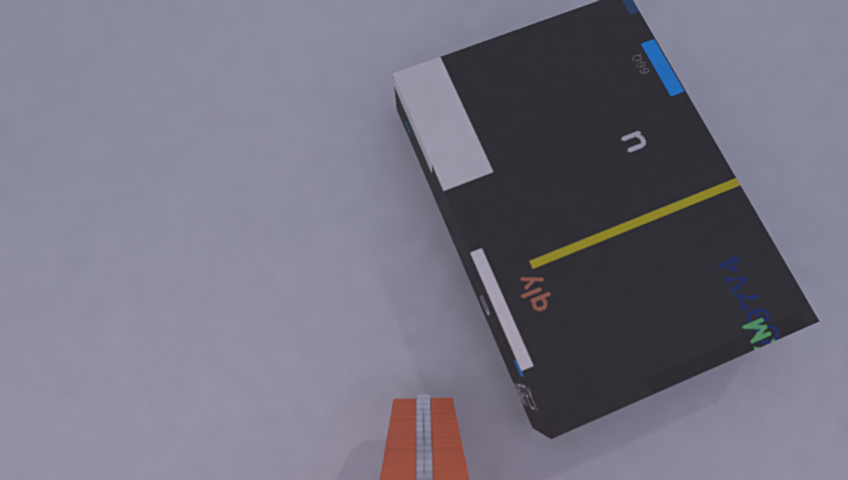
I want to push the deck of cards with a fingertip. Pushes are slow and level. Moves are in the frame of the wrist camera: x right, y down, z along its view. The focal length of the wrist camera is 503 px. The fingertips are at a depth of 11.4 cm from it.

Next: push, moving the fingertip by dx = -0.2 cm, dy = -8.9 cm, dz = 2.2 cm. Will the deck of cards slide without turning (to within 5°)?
No.

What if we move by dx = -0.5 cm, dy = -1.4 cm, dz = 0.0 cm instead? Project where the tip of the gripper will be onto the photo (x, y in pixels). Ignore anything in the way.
(400, 357)
